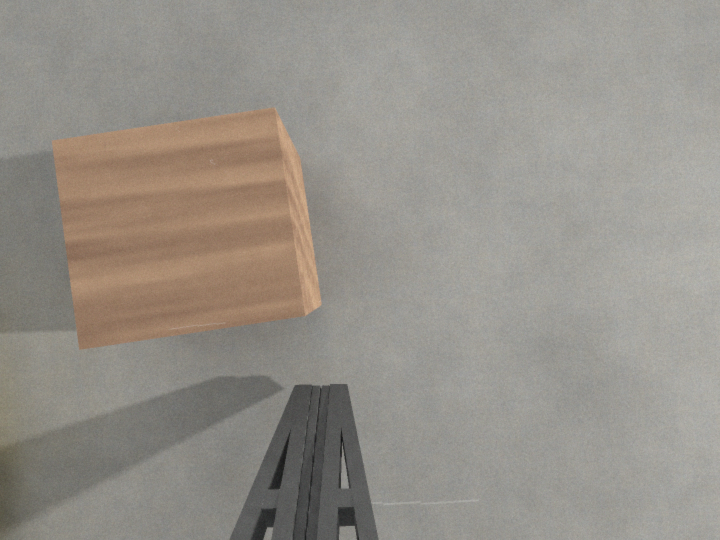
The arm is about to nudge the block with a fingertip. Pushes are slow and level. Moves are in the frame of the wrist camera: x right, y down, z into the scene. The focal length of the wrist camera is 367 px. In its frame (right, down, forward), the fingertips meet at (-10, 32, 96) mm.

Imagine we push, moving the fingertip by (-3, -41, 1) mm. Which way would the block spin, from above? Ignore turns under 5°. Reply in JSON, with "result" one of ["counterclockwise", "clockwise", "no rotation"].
{"result": "counterclockwise"}

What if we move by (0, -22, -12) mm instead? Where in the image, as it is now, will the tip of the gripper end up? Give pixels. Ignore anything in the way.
(316, 312)

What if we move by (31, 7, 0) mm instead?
(439, 418)
